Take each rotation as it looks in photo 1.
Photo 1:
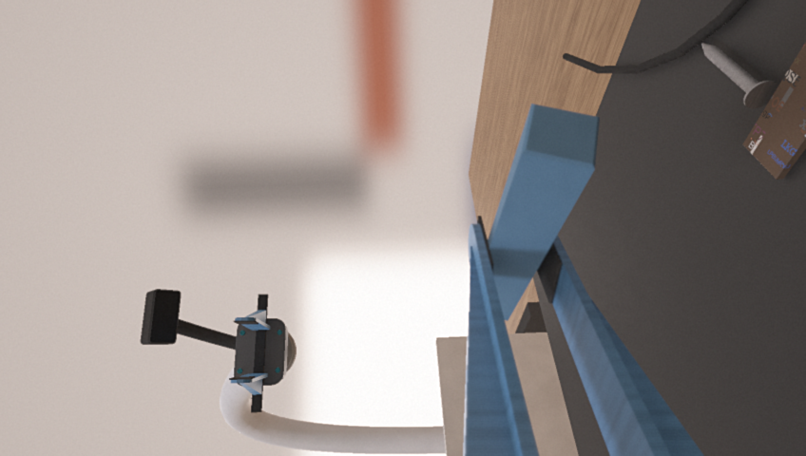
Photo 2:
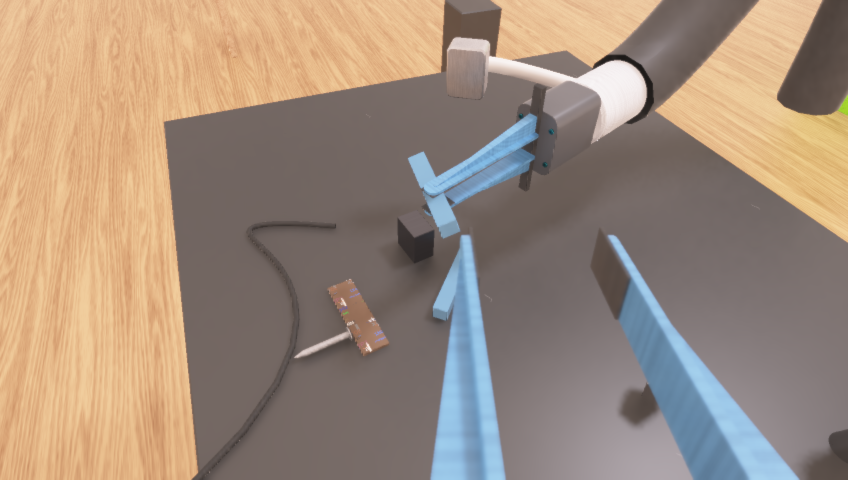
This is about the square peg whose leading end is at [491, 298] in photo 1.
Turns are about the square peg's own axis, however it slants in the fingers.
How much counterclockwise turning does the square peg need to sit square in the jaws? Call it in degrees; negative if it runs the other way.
16
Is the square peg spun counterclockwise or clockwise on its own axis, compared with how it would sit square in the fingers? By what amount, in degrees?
16° clockwise
